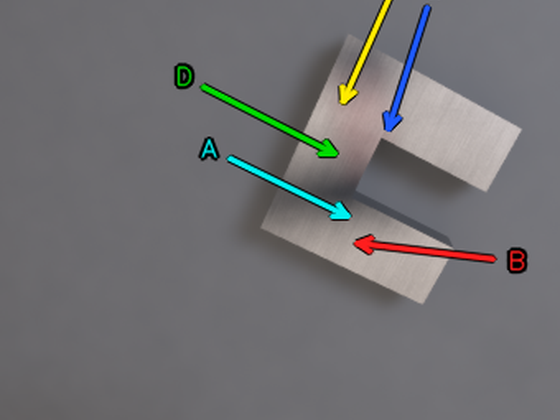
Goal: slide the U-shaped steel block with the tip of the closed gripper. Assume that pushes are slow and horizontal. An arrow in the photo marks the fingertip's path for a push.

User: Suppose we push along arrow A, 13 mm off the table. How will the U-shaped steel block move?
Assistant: It slides, and turns counterclockwise by about 30° (seen from above).
